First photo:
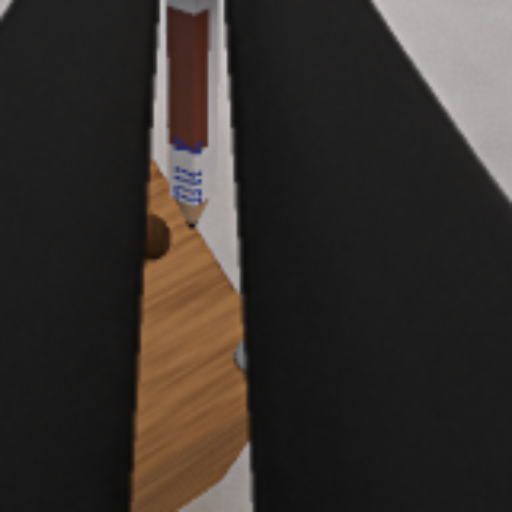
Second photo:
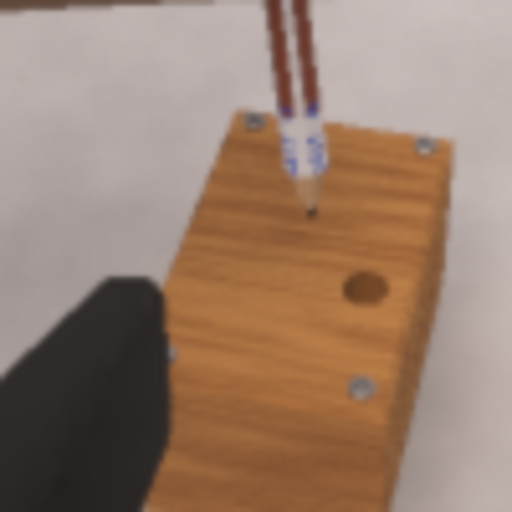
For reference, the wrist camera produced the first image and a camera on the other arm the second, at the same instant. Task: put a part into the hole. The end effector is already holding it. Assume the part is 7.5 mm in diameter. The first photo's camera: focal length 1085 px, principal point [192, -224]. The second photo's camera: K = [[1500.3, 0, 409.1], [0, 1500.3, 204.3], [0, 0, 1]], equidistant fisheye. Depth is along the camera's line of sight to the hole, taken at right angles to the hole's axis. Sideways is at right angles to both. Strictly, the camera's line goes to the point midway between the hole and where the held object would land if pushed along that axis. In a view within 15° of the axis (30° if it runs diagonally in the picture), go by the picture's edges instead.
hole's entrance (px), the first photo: [146, 236]
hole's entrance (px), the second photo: [365, 288]
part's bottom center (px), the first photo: [192, 227]

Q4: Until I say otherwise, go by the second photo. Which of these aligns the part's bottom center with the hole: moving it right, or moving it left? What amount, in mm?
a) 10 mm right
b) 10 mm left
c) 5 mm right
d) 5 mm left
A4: a

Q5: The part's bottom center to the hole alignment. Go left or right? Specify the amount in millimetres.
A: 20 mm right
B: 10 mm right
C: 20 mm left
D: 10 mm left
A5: B

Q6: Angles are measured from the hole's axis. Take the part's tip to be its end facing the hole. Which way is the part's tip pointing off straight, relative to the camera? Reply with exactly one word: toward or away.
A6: toward

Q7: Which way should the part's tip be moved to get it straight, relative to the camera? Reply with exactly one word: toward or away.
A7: away

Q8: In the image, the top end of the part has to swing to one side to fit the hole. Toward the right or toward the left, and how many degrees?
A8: Toward the right, 6°

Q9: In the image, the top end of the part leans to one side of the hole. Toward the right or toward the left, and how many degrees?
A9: Toward the left, 6°
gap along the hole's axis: 28 mm
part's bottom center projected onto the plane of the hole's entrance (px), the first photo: [146, 320]
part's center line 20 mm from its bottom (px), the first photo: [192, 133]

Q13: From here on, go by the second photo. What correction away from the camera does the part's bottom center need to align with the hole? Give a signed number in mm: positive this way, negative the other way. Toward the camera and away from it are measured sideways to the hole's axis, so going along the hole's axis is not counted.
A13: 10

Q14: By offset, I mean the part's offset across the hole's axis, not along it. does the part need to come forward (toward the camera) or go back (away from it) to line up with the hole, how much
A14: back, 10 mm
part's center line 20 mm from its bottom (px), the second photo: [299, 112]
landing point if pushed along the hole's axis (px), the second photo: [313, 328]
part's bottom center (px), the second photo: [312, 218]
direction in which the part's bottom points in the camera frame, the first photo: [0.00, 0.85, 0.53]
